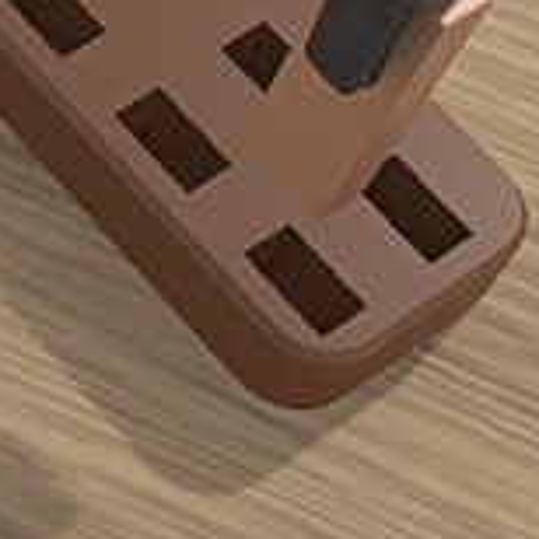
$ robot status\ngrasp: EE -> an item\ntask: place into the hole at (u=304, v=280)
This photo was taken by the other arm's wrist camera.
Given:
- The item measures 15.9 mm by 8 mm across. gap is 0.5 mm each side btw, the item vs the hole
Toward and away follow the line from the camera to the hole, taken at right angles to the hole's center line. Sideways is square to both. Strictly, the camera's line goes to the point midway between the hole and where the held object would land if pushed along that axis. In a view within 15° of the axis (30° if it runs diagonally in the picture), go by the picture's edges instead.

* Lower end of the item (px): (299, 168)
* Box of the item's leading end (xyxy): [241, 113, 358, 224]
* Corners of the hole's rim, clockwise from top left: (242, 253), (288, 223), (368, 307), (321, 338)
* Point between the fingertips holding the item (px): (379, 44)
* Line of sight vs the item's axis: 36°
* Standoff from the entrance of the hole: 18.4 mm
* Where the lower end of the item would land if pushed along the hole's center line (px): (264, 236)
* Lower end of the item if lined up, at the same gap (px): (342, 213)
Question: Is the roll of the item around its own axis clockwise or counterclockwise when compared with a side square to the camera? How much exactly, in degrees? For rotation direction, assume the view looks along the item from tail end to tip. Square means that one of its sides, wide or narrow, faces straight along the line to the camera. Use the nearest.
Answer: 23° clockwise
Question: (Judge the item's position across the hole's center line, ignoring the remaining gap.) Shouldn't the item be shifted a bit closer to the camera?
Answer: Yes
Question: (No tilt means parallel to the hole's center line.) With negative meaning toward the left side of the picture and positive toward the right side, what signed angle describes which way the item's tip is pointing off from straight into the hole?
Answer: -3°
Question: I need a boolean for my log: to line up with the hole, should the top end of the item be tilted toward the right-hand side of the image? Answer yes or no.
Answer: no
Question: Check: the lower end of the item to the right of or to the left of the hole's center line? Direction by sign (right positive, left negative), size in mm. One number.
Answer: -8.0
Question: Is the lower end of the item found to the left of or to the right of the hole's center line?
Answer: Left
